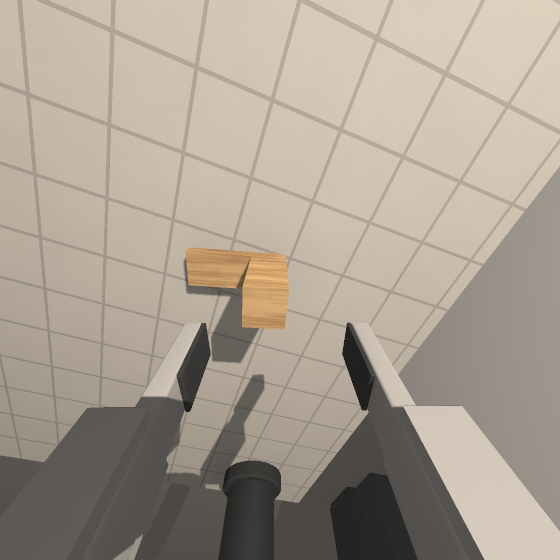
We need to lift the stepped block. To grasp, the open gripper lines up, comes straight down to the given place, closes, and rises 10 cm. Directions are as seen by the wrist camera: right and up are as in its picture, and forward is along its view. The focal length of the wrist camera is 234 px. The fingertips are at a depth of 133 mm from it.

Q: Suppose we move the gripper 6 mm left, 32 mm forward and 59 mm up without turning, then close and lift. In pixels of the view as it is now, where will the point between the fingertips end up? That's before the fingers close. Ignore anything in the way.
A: [268, 243]

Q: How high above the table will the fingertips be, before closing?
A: 44 mm

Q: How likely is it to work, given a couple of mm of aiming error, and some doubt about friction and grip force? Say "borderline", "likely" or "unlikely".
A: unlikely
